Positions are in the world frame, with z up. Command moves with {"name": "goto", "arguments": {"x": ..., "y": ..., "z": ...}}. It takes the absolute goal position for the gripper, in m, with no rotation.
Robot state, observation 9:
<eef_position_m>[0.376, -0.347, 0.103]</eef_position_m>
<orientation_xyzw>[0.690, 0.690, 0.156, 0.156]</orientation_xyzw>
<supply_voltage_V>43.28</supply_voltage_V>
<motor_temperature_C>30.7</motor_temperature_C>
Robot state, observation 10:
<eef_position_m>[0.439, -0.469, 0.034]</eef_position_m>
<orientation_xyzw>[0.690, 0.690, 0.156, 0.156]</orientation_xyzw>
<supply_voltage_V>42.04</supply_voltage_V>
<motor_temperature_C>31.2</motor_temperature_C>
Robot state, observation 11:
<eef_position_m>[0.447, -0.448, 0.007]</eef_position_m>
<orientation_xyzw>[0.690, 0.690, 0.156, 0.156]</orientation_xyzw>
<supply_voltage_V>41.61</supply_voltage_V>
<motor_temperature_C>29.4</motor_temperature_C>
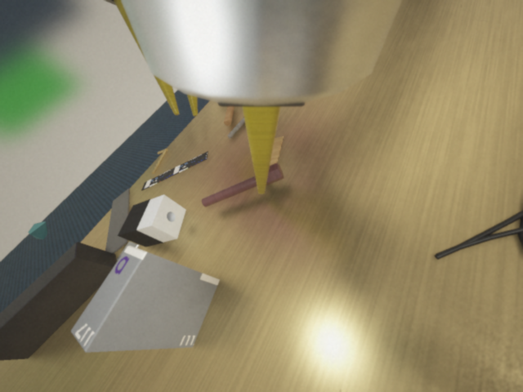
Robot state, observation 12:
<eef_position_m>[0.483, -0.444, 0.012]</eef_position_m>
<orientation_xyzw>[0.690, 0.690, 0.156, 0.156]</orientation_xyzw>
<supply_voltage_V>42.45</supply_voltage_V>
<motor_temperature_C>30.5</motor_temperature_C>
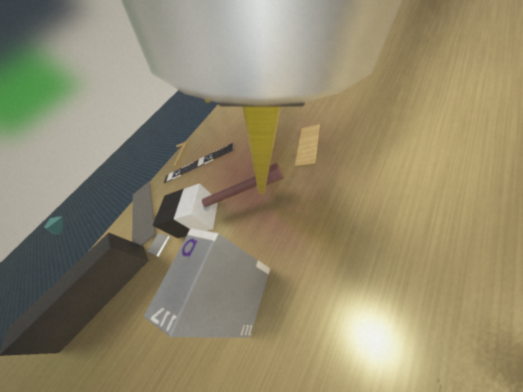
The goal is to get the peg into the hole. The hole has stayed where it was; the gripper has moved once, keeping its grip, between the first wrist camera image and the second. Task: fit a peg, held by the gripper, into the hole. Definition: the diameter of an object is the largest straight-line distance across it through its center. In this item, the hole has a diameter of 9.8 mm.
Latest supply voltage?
42.45 V
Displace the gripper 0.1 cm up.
{"name": "goto", "arguments": {"x": 0.483, "y": -0.444, "z": 0.013}}
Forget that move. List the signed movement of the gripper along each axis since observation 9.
[0.107, -0.097, -0.091]
